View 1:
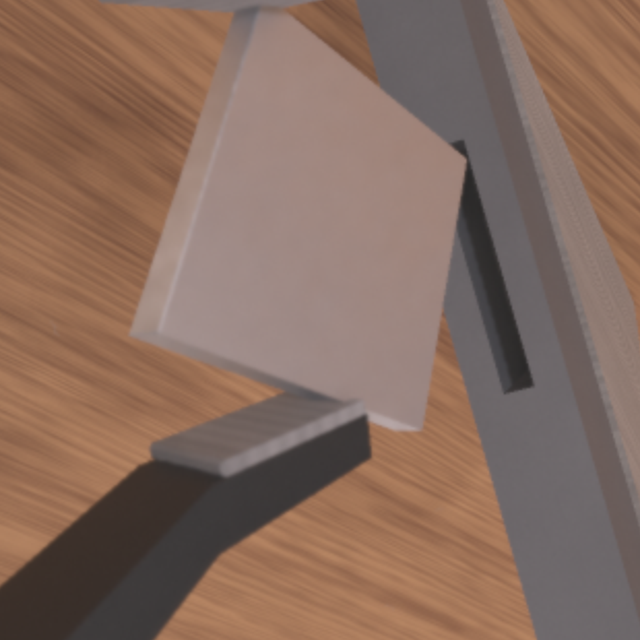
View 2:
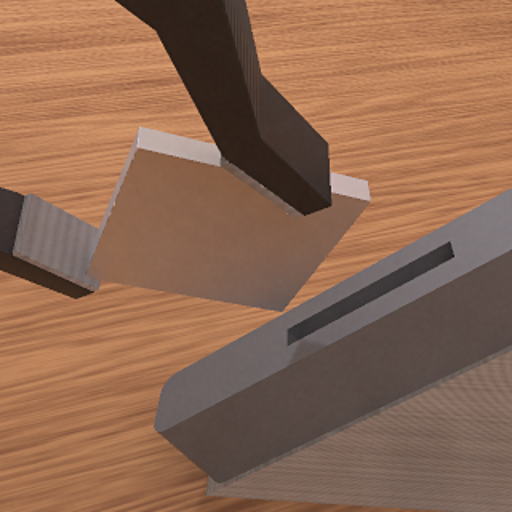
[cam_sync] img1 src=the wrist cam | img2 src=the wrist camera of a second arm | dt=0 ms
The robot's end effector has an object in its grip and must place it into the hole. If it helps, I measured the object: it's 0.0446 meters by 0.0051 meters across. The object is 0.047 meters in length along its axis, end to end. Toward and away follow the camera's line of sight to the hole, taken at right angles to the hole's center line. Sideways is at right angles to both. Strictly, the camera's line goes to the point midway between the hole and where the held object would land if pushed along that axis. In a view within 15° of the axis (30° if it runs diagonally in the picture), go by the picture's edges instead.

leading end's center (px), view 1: [433, 286]
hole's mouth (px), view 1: [483, 266]
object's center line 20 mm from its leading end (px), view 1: [350, 237]
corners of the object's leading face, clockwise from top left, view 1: [442, 164], [467, 159], [423, 430], [395, 430]
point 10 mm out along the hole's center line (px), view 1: [467, 272]
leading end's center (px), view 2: [322, 252]
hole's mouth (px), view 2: [366, 295]
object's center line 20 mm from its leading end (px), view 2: [235, 234]
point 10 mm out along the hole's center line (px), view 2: [341, 267]
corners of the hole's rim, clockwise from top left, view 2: [287, 329], [450, 240], [454, 257], [286, 346]
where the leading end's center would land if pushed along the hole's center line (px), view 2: [368, 304]
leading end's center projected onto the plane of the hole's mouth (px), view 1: [466, 273]
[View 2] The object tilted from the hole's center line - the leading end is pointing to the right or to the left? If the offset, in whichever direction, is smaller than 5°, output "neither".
right
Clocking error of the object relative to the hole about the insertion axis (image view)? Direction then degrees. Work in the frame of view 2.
CW 13 deg
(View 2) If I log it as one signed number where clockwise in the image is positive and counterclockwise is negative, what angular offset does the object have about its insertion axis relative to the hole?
13°
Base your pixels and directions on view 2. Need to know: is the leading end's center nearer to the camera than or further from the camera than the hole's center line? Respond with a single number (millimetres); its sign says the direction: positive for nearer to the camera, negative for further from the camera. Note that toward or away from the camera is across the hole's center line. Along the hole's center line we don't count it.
3.3
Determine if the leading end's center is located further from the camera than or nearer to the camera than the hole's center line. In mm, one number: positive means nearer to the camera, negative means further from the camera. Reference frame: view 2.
3.3
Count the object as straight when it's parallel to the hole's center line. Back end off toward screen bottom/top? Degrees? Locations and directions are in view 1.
Toward screen top, 33°
